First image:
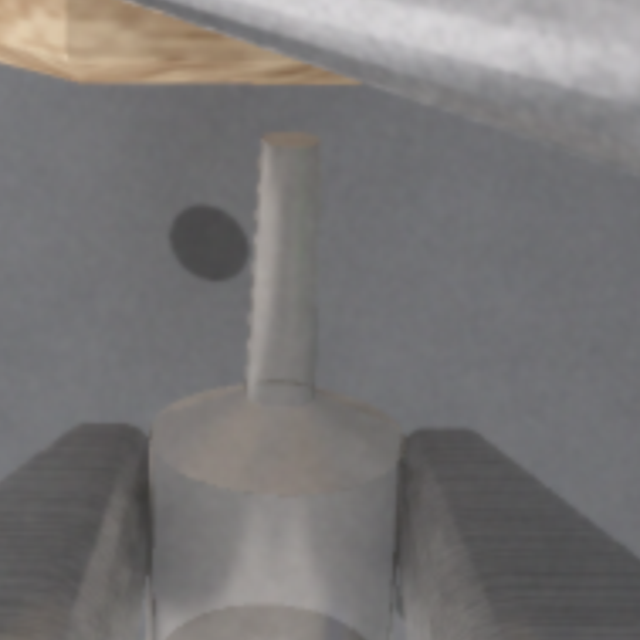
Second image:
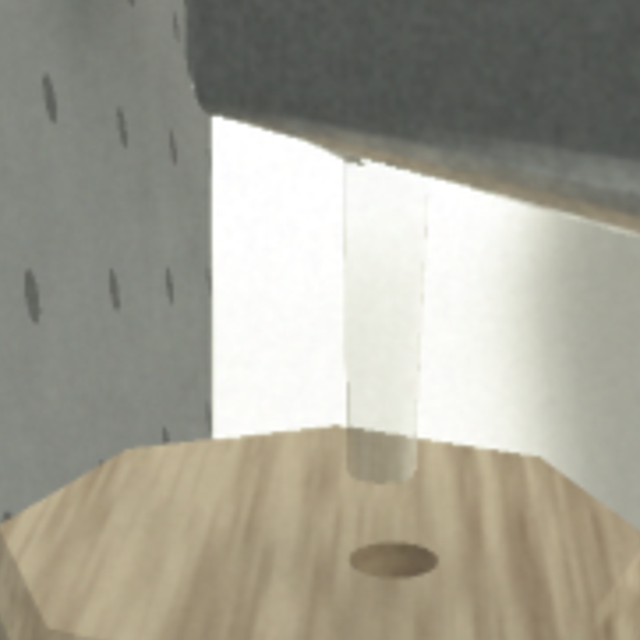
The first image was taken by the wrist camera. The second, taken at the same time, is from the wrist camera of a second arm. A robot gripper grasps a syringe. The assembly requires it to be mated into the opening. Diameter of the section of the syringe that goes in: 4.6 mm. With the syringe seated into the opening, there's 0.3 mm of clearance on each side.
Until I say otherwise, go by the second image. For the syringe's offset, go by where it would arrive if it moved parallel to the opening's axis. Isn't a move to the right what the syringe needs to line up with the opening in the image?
Yes

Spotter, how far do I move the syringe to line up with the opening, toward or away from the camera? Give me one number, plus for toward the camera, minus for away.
-2.8 mm
